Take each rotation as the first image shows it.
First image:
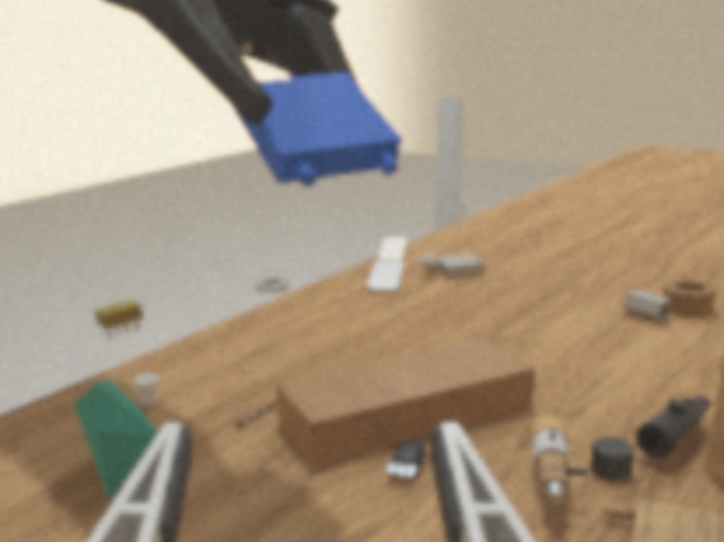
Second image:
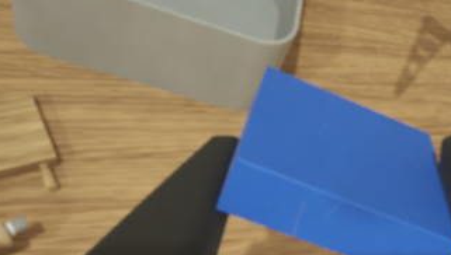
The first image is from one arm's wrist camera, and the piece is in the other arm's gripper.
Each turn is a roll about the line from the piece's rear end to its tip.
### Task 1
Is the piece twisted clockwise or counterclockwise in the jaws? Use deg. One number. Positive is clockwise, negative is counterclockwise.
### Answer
-24
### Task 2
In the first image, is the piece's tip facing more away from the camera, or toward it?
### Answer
toward
